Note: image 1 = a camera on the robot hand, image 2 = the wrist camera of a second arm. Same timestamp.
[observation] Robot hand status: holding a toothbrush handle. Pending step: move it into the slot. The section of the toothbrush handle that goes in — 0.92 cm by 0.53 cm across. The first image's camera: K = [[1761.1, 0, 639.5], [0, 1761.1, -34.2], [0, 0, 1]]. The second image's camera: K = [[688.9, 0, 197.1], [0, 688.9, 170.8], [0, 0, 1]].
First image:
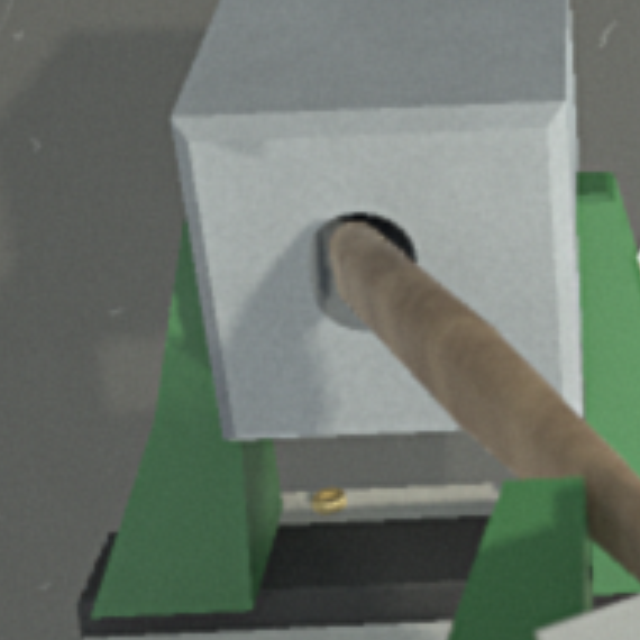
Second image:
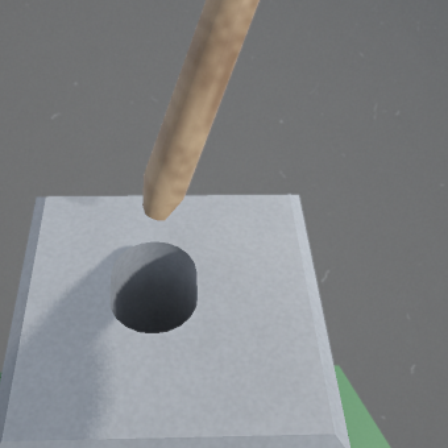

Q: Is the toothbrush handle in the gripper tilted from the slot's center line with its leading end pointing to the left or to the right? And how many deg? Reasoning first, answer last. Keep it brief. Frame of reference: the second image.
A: Leading end at (154, 211)
20 mm back along its center line: (202, 79)
If it were straight, that would be at (150, 96)
The difference has a component of 54.6 px to the right
At about 7.9 px/mm, that's 54.6 / 7.9 = 6.9 mm
Its rear end leans asin(6.9 / 20) = 20° that way, so its leading end points to the left
Answer: 20 degrees left

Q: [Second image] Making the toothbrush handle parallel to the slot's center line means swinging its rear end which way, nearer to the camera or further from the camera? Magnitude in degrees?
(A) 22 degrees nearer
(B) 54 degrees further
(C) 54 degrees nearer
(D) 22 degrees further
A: A

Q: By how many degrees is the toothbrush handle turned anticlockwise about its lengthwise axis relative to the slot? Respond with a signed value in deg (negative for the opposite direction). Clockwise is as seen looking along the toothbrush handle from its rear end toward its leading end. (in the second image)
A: 5

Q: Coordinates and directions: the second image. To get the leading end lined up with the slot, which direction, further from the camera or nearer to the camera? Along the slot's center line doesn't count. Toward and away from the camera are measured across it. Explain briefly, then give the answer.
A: The second image: leading end at (154, 211), slot at (153, 284)
The first image: leading end at (350, 257), slot at (363, 273)
Let g be the gap along the axis, d the offset away from the second image's camera, and s the offset to the right in the second image
s ≈ 0.4 mm
In the second image it looks 10.2 mm out along the axis: 0.62 g + 0.78 d = 10.2
In the first image it looks -1.4 mm out along the axis: 0.58 g - 0.78 d - 0.23 s = -1.4
Solving: g = 7.4 mm, d = 7.2 mm
Answer: Nearer

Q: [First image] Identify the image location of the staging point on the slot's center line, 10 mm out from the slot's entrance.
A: (353, 327)

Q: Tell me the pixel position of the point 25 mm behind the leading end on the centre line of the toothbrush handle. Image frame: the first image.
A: (402, 306)

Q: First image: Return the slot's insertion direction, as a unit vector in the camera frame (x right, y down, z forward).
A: [-0.03, -0.42, 0.91]

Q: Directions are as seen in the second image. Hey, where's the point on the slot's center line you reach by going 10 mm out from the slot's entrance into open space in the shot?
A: (152, 236)

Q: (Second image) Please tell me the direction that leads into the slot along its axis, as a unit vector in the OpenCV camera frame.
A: [-0.02, 0.74, 0.67]

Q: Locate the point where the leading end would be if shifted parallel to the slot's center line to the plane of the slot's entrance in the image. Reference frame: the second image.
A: (155, 246)

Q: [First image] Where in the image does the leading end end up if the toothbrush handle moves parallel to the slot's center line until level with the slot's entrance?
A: (358, 219)

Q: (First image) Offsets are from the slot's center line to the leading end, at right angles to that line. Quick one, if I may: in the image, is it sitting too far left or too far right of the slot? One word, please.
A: left

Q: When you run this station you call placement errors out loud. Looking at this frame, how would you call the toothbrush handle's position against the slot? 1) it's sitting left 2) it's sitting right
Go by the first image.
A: 1

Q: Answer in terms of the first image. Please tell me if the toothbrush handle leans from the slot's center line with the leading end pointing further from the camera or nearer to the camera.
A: Further
